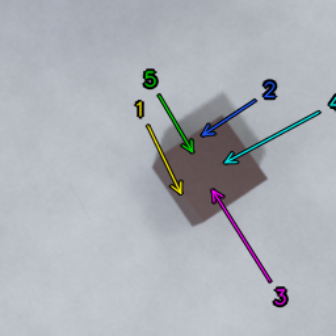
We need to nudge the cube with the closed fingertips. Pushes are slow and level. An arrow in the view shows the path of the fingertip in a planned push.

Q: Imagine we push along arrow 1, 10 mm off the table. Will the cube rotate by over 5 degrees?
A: Yes.
